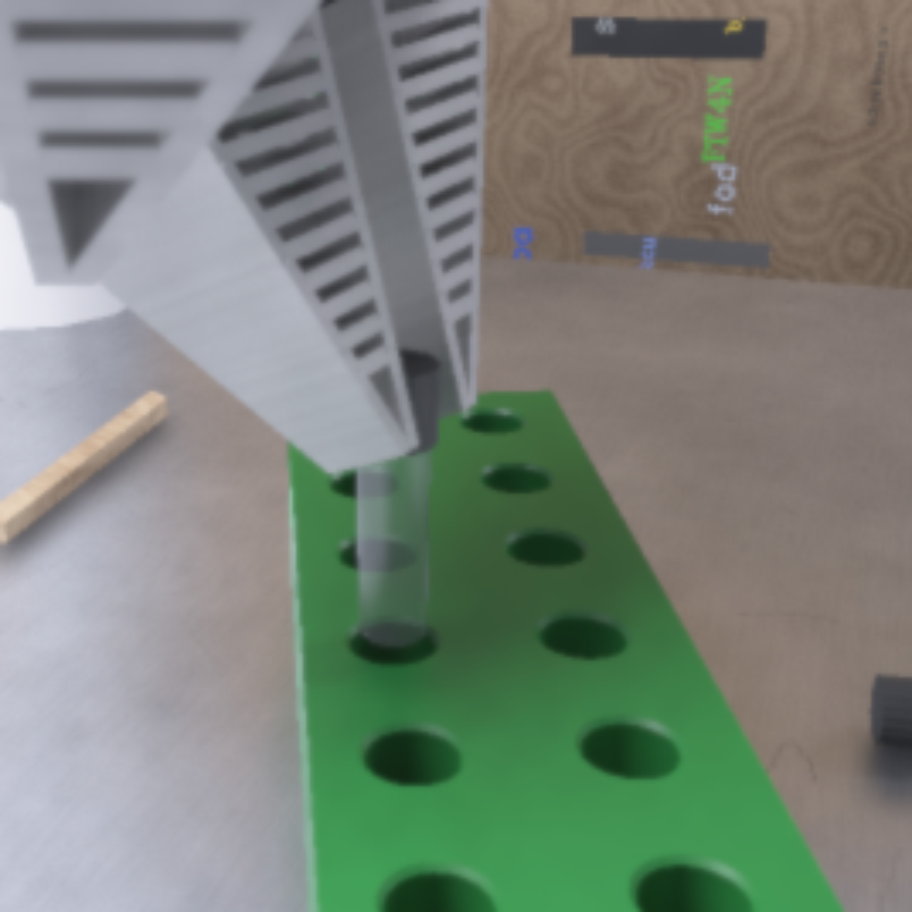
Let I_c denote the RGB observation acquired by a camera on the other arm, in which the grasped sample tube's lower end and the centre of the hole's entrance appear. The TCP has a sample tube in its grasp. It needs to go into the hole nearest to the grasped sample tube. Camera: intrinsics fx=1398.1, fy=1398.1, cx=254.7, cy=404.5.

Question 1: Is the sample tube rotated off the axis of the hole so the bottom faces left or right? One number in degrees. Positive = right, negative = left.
-0.2

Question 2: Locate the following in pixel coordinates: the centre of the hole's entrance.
[392, 640]

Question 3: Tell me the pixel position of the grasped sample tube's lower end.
[392, 630]

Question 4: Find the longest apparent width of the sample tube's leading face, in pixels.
62 px

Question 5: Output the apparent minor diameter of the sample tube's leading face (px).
31 px

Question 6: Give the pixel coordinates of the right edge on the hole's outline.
[435, 640]

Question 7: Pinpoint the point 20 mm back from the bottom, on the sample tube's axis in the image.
[393, 495]

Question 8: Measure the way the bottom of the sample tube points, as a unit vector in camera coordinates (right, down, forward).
[0.03, 0.93, 0.36]

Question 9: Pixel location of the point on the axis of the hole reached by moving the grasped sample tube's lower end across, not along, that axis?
[392, 627]

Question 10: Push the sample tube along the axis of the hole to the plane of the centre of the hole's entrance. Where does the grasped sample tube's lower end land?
[392, 643]
